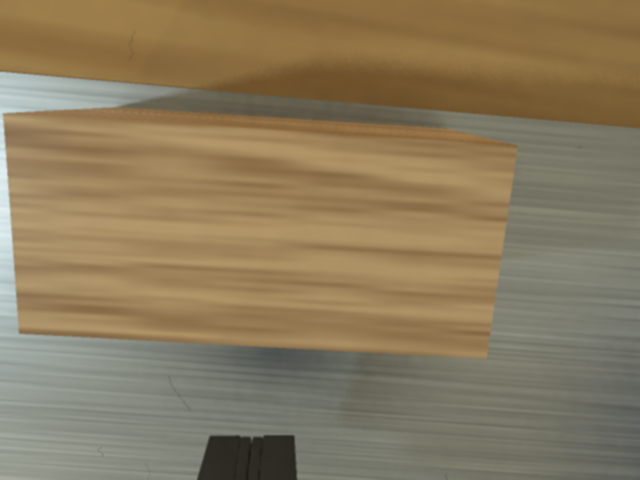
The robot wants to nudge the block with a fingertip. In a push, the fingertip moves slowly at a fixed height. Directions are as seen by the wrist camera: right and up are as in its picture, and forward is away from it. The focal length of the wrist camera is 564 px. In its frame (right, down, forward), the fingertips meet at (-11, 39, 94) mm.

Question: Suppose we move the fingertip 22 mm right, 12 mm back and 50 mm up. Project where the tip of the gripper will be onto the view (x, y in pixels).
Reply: (399, 162)

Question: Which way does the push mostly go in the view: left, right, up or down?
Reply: up

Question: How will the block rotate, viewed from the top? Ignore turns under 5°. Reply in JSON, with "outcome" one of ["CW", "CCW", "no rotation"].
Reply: {"outcome": "CCW"}
